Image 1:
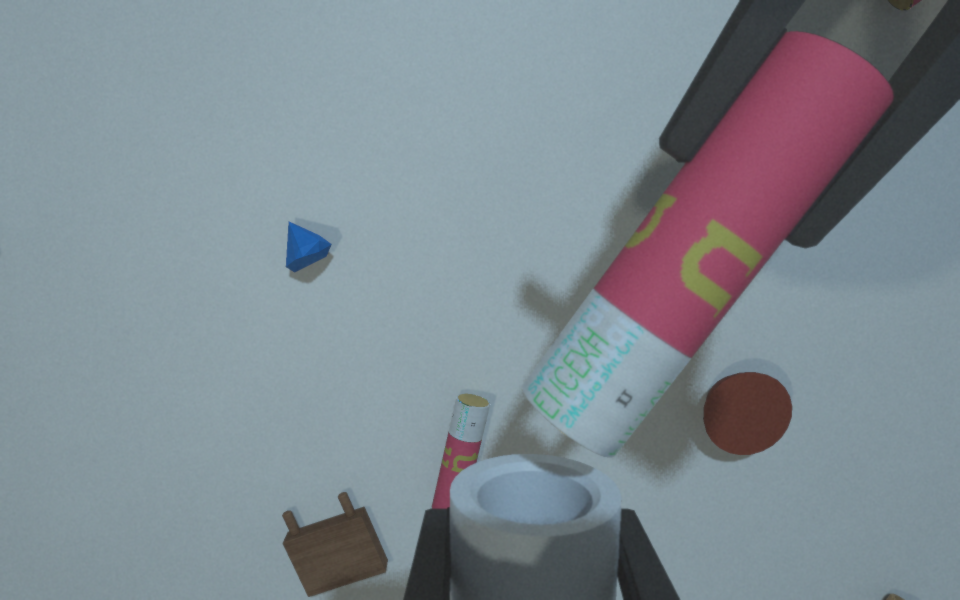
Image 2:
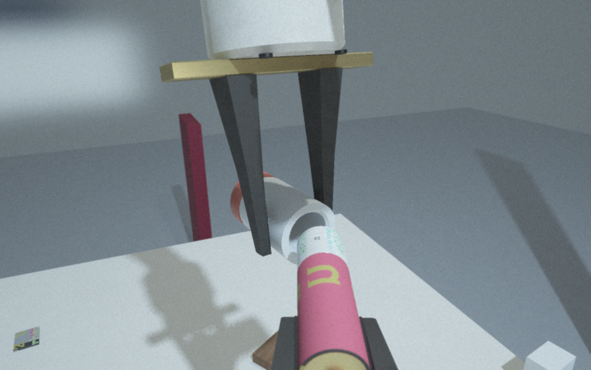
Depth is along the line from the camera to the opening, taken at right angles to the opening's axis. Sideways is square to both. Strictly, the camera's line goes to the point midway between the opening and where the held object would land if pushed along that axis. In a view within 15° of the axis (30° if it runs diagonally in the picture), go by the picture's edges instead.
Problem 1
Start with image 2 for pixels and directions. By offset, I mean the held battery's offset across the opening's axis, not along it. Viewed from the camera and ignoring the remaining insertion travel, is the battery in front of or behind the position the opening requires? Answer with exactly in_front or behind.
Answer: in_front
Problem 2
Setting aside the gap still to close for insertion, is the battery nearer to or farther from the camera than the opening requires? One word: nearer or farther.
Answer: nearer
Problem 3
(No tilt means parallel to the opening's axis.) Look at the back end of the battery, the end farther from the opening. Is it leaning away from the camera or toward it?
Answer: Toward it
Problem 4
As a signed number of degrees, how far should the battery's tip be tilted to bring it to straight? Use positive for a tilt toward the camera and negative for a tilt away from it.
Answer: +27°
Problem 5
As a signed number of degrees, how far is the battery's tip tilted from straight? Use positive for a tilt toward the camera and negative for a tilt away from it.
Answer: -27°
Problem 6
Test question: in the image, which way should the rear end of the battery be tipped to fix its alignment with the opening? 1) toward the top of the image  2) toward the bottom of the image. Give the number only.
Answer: 1
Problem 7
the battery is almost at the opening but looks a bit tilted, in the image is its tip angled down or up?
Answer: its tip is angled up.
